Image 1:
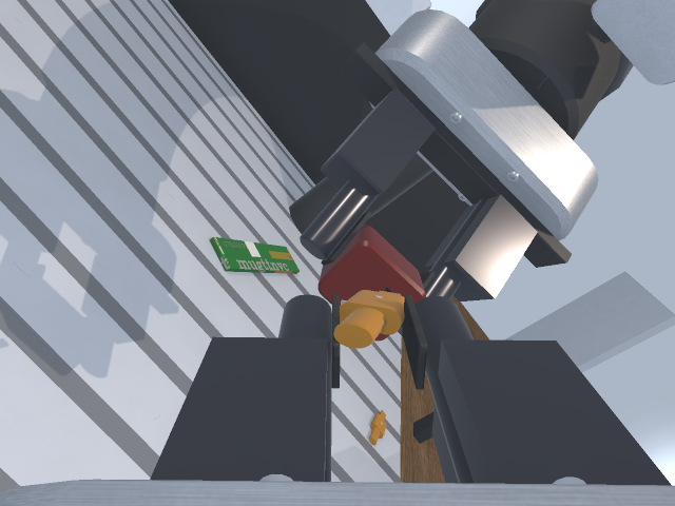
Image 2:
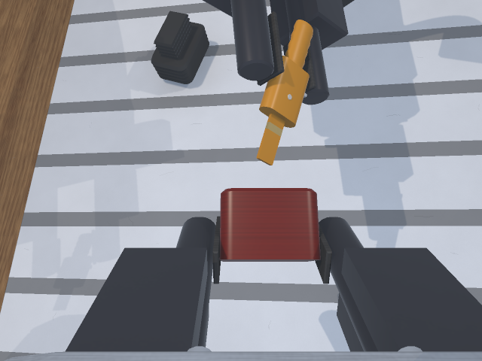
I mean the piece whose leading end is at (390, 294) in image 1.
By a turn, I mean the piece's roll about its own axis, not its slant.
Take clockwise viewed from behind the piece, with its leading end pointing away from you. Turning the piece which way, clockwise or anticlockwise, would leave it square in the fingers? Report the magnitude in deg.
6° anticlockwise
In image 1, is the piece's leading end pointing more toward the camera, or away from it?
Away
